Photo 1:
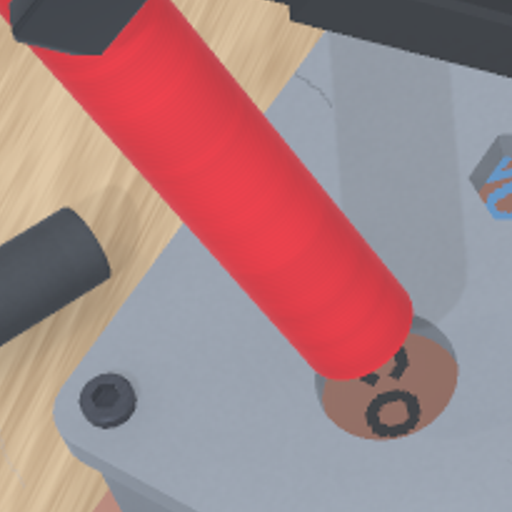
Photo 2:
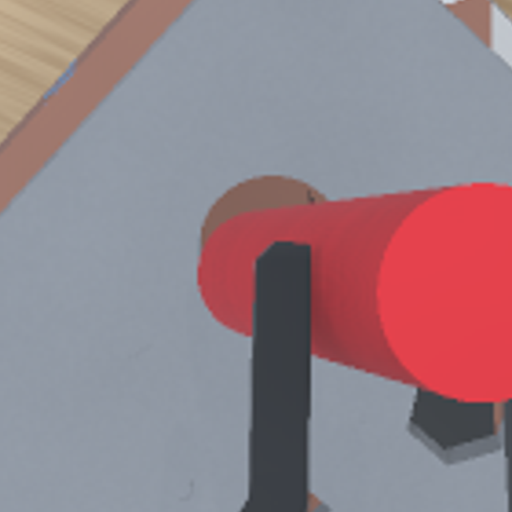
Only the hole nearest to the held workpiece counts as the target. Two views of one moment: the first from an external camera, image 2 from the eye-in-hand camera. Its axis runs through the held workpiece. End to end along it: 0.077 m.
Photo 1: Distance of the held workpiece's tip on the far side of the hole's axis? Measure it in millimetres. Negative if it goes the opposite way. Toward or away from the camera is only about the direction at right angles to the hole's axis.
-1
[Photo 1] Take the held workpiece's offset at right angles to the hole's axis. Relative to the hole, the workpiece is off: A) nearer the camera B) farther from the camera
A
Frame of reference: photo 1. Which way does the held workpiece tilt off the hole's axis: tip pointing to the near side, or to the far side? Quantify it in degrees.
11° to the near side
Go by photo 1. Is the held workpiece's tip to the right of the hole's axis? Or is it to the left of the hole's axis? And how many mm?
1 mm left
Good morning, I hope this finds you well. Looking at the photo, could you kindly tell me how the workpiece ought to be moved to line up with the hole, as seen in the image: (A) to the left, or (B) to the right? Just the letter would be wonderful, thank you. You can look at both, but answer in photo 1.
B
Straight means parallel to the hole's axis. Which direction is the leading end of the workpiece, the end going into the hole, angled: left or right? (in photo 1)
right
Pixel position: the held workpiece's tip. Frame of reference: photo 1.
(358, 327)
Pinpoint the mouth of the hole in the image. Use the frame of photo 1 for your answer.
(386, 375)
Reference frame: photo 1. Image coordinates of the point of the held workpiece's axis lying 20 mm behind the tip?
(261, 213)
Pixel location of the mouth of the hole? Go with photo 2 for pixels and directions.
(272, 246)
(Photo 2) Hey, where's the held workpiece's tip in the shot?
(260, 273)
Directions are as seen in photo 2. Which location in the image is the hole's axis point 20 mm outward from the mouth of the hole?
(274, 308)
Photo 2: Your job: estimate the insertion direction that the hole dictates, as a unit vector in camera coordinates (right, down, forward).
[-0.02, -0.32, 0.95]
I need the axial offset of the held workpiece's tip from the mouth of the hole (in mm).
13
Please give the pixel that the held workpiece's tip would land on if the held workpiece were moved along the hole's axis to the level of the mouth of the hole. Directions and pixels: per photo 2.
(260, 236)
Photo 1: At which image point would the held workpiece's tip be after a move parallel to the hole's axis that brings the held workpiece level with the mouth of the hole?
(378, 387)
